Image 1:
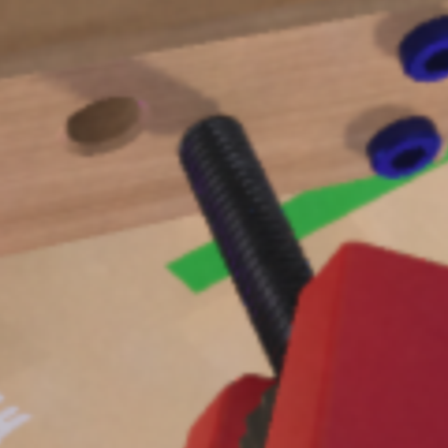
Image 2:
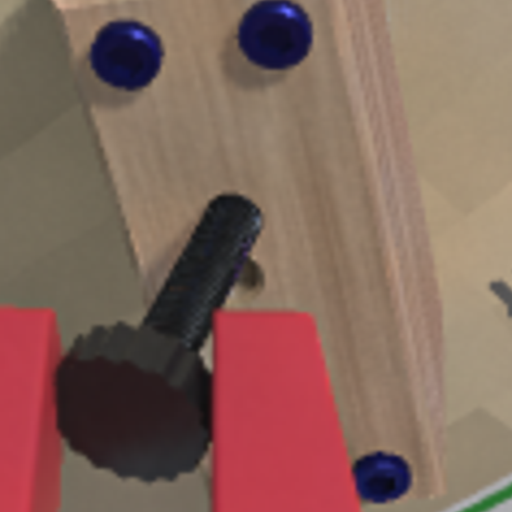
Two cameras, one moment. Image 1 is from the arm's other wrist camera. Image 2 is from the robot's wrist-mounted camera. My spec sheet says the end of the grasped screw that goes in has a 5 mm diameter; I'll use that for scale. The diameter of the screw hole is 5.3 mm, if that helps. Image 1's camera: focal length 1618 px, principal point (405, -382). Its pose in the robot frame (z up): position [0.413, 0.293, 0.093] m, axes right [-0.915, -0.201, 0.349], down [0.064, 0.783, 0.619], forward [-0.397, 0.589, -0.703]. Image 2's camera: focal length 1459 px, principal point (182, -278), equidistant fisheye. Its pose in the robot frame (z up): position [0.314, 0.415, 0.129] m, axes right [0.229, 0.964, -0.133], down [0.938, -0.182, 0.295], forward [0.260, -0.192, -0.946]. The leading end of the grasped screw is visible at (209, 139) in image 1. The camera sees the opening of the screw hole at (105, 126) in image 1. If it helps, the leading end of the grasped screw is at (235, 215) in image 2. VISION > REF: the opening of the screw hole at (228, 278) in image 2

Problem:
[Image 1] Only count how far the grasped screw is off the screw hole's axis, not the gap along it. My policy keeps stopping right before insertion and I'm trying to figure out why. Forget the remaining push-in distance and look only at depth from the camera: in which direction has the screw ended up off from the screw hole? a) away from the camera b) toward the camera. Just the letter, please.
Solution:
a
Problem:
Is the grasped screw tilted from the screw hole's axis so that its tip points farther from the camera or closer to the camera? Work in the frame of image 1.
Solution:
farther
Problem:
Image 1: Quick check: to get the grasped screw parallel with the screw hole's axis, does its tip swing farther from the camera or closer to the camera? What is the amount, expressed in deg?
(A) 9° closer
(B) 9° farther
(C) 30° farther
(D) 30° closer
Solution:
A
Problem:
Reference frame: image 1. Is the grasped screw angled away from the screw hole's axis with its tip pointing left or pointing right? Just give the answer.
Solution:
left
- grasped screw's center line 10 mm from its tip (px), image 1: (260, 249)
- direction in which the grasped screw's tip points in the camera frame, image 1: [-0.43, -0.46, 0.78]
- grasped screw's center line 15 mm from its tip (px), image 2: (177, 326)
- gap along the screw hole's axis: 1.1 mm
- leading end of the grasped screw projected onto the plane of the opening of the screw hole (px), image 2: (236, 208)
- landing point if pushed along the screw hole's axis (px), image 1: (205, 127)
